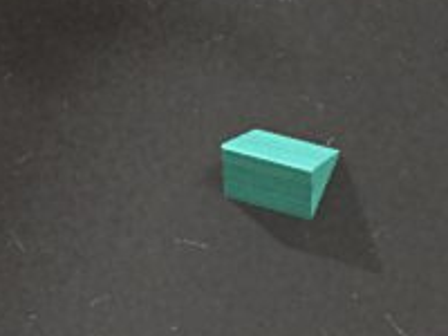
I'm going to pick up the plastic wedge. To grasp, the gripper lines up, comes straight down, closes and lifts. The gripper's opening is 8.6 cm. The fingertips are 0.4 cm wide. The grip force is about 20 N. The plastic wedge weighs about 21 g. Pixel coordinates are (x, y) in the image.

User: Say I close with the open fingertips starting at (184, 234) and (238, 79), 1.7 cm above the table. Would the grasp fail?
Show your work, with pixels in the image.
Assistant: Way in: clear.
Between the pads: nothing. They close 0.4 cm to the side of it.
Answer: Yes.
